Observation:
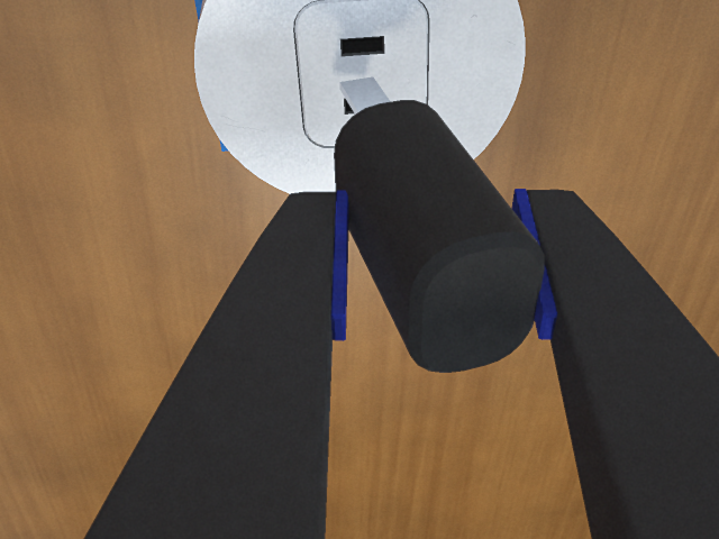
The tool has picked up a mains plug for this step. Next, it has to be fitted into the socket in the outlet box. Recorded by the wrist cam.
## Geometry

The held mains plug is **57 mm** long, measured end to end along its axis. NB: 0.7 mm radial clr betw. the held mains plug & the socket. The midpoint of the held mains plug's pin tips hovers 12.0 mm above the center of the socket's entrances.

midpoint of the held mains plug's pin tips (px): x=356, y=113
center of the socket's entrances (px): x=363, y=76
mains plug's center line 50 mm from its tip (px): x=459, y=279
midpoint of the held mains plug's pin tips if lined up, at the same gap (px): x=368, y=107
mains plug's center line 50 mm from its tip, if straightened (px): x=381, y=296
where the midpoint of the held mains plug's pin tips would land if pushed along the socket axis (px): x=352, y=82

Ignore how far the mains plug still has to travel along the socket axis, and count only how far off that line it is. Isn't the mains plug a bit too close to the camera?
No

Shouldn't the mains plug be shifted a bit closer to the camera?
Yes

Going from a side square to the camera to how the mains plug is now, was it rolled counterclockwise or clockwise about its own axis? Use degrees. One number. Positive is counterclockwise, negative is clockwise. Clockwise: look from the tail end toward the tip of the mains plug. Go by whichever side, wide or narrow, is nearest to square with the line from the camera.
-27

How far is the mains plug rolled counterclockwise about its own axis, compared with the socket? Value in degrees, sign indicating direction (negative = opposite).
-1

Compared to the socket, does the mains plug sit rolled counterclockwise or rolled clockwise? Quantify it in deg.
clockwise, 1°

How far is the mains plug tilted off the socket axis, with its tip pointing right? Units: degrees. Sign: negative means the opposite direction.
-13

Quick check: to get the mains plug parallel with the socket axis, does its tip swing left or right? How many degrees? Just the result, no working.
right, 13°
